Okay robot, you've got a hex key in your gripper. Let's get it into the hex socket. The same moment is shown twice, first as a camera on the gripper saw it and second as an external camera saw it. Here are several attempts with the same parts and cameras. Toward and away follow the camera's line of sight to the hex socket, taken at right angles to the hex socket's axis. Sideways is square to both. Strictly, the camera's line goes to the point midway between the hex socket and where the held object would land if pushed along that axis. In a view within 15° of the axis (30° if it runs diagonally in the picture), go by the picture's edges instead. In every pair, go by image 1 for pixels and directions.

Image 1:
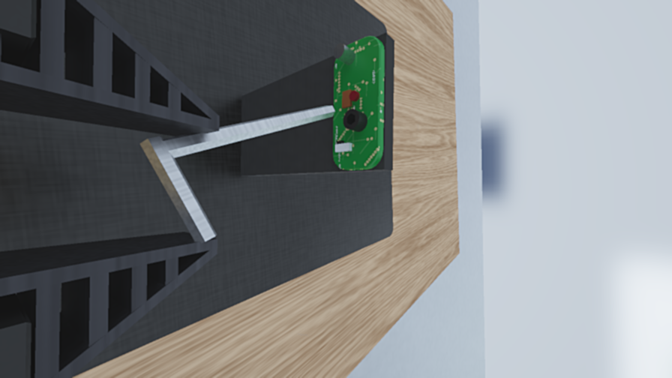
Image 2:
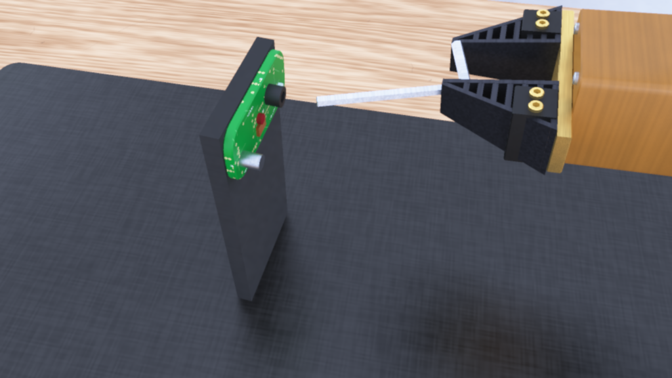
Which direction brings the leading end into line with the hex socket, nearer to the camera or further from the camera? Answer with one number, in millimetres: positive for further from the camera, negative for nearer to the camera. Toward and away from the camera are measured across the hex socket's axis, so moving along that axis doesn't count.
1.2

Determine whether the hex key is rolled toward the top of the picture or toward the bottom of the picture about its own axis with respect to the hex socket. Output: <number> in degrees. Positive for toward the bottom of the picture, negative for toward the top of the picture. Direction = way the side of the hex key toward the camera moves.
-17
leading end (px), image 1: [330, 110]
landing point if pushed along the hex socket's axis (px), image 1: [353, 119]
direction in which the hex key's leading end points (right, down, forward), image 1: [0.58, -0.36, 0.73]

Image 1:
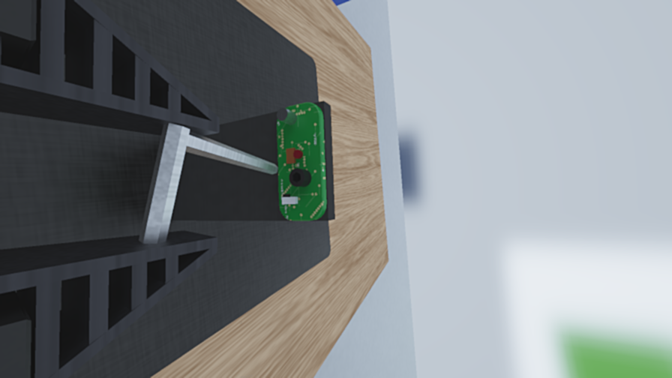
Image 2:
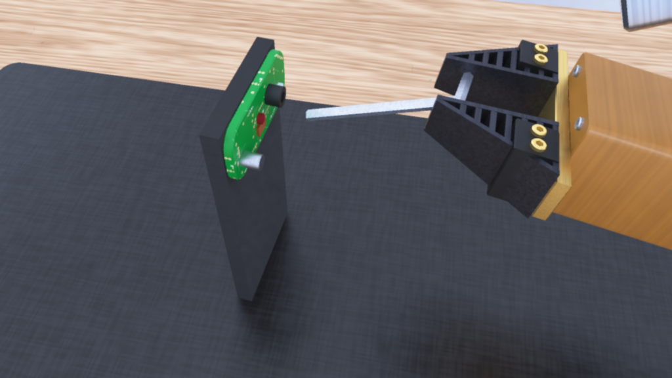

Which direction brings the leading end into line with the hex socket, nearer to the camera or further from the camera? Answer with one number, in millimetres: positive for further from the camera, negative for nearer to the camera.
-5.1

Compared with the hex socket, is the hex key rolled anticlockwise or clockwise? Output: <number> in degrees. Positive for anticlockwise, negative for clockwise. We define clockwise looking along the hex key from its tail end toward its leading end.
-14
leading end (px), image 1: [273, 169]
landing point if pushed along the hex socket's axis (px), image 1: [289, 171]
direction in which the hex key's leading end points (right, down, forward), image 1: [0.08, 0.03, 1.00]

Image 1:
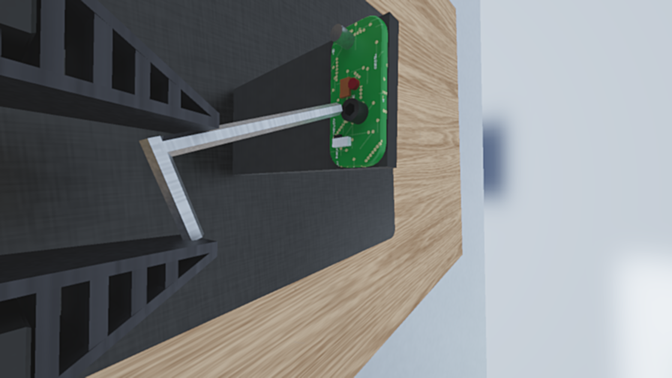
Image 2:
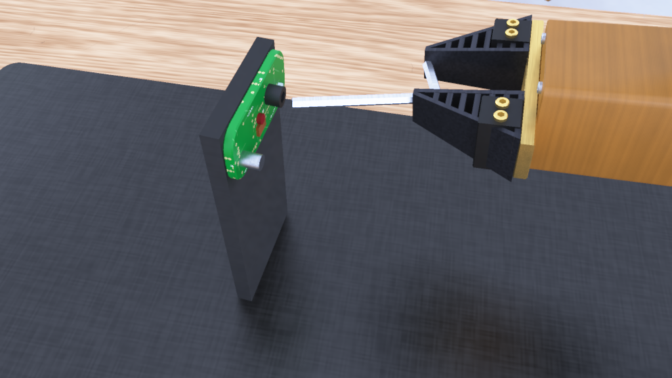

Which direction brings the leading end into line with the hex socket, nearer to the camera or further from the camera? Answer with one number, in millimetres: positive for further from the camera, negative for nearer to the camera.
-2.4

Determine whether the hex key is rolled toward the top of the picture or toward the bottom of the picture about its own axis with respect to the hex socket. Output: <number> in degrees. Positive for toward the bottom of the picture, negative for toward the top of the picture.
0
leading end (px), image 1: [338, 108]
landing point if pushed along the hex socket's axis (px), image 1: [344, 111]
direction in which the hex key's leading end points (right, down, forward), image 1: [0.64, -0.35, 0.69]

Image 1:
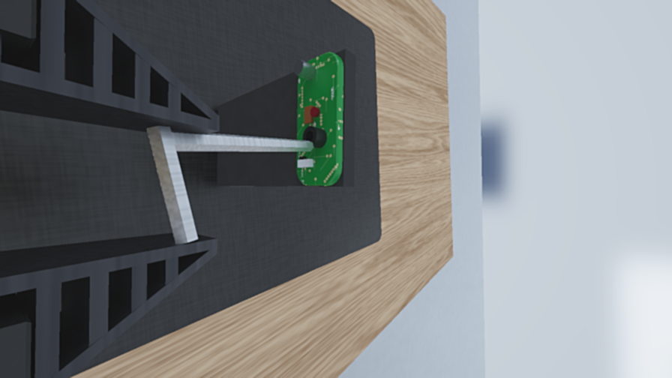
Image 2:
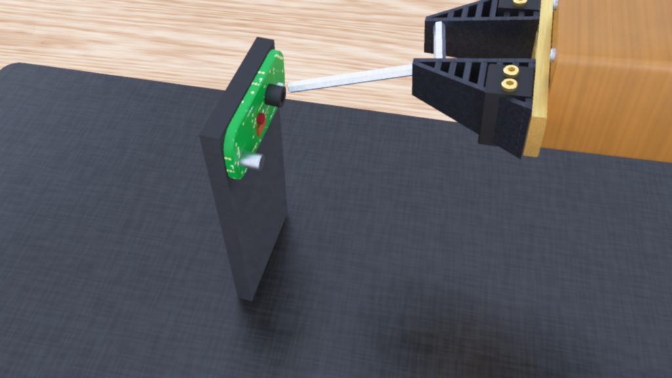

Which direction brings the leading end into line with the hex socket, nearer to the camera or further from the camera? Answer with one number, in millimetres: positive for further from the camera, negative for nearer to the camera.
2.8

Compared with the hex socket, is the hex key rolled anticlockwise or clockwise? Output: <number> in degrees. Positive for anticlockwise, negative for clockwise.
10
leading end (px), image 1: [309, 146]
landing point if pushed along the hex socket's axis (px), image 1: [311, 146]
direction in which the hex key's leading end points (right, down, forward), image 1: [0.40, -0.13, 0.91]
